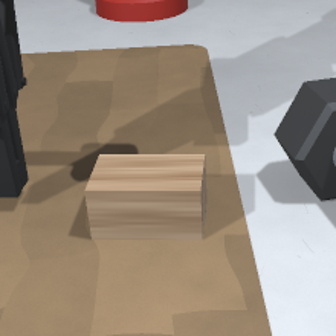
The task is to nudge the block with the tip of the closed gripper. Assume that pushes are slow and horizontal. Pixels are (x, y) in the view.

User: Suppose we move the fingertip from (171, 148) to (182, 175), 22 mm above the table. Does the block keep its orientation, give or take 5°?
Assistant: No.
